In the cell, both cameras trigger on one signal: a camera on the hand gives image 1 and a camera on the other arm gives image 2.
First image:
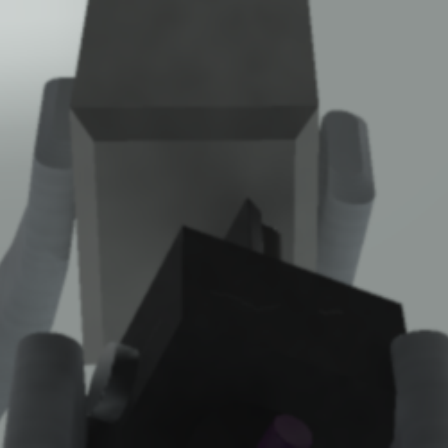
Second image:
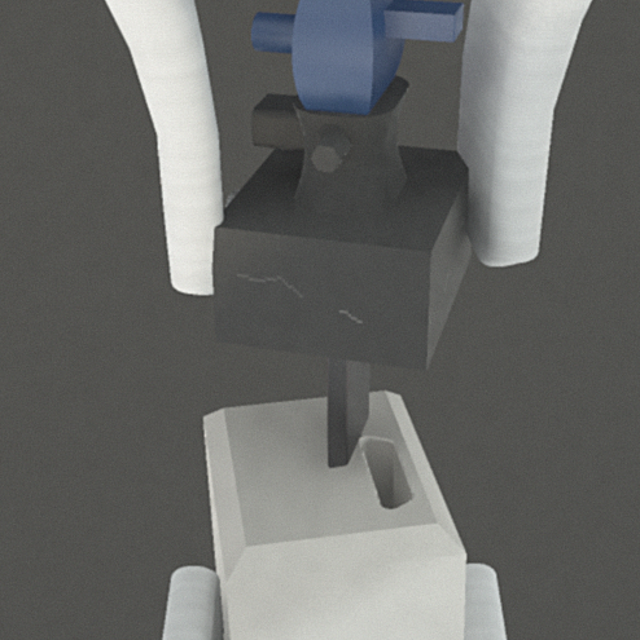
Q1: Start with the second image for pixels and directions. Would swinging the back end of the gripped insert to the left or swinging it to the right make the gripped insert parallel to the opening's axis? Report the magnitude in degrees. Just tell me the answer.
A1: left, 1 deg

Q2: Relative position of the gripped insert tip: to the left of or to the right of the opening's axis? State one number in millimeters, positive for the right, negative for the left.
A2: -4

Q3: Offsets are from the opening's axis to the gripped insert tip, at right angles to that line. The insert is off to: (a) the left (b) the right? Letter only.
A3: a

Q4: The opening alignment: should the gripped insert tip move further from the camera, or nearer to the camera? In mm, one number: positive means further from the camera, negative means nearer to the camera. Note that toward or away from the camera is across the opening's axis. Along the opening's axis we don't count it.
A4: -4

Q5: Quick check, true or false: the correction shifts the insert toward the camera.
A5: True

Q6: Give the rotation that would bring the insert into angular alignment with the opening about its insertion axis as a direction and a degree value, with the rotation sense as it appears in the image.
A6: anticlockwise 25 deg

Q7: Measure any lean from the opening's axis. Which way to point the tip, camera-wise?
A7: Toward the camera.

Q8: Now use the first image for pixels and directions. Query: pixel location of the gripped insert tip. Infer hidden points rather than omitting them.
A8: (231, 244)

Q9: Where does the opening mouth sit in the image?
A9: (262, 278)

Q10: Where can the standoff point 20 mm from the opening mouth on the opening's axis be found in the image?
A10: (266, 407)

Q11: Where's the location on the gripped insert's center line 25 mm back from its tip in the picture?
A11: (237, 415)

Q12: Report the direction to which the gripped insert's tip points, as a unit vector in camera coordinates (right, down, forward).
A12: [-0.01, -0.46, 0.89]

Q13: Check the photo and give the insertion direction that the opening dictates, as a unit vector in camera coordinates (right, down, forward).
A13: [0.01, -0.43, 0.90]

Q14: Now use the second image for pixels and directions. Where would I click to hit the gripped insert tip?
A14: (350, 439)

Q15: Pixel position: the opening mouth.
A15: (386, 469)

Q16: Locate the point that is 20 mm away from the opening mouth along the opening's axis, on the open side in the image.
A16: (385, 309)

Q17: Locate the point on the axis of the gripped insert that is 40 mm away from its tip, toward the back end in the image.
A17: (351, 105)

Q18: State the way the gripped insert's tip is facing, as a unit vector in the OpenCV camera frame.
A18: [0.01, 0.88, 0.47]

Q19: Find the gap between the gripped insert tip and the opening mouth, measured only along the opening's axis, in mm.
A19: 1 mm

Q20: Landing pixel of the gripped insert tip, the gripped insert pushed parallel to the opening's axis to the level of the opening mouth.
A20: (350, 447)

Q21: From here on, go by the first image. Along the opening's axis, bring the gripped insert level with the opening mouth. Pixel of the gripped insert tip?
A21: (231, 237)

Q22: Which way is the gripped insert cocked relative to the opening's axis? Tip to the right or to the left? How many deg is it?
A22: left, 1 deg

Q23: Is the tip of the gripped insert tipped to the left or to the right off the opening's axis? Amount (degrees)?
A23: left, 1 deg
